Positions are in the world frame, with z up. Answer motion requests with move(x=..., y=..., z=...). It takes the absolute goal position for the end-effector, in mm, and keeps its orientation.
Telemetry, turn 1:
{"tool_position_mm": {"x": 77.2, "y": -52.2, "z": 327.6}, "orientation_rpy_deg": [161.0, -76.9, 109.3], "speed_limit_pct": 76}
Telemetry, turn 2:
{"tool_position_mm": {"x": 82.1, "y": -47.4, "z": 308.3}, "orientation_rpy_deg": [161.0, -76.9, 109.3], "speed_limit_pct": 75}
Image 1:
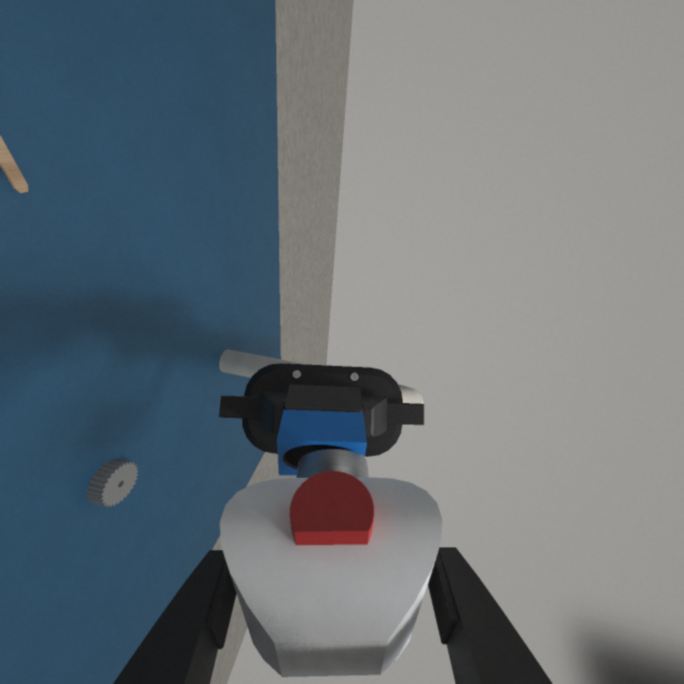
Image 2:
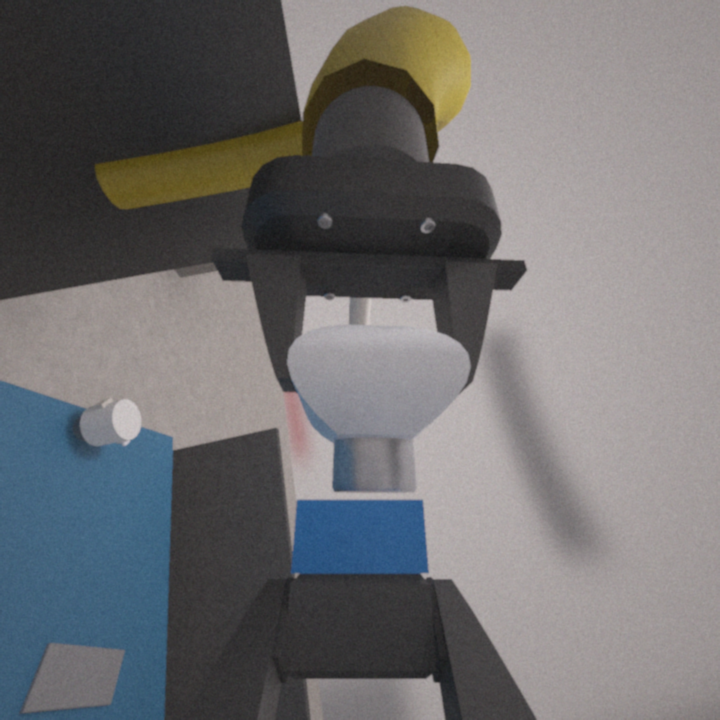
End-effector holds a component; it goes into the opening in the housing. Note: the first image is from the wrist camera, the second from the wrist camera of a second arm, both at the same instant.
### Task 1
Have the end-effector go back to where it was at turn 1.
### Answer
move(x=77.2, y=-52.2, z=327.6)
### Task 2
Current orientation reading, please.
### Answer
[161.0, -76.9, 109.3]
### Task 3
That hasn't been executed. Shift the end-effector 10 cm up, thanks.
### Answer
move(x=82.1, y=-47.4, z=408.3)
